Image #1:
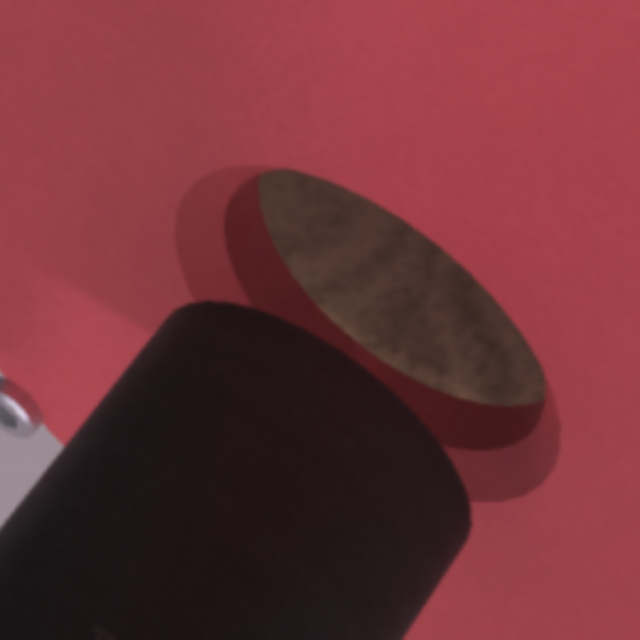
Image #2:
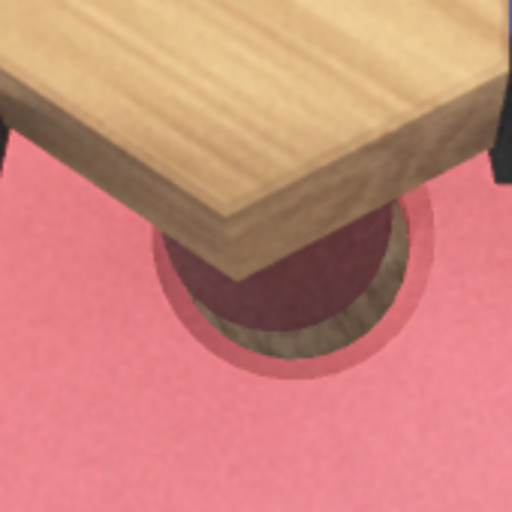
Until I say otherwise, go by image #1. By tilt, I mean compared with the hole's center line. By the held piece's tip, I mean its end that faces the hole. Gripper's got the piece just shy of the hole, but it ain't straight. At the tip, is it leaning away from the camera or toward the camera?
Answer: Toward

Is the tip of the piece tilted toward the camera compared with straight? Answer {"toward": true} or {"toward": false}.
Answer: {"toward": true}

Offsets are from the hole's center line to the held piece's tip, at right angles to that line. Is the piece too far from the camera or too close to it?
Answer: Too far from the camera, by 1.2 mm.

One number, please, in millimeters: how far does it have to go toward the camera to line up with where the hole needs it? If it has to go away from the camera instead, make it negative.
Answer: +1.2 mm

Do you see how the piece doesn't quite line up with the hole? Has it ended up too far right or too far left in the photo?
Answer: It's ended up too far right.

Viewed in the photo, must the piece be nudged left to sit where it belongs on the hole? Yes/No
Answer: Yes

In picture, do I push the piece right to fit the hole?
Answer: No
